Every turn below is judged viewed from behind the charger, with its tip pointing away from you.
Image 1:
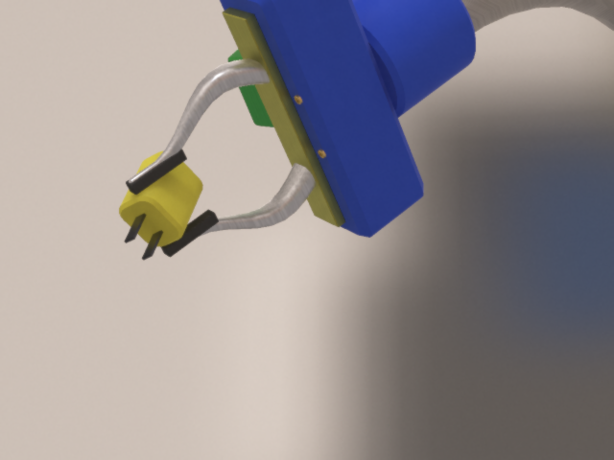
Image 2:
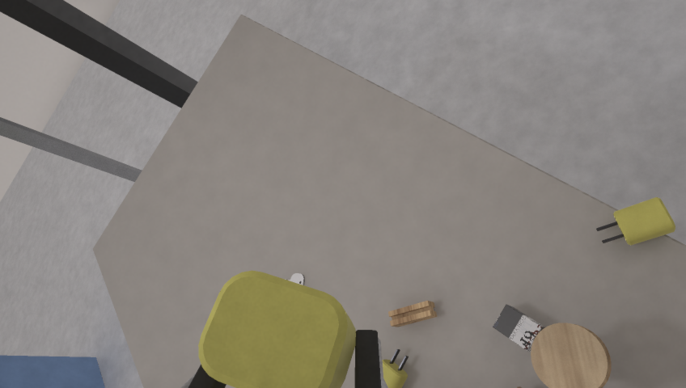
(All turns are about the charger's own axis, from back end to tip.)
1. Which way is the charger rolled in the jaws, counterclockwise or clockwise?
clockwise
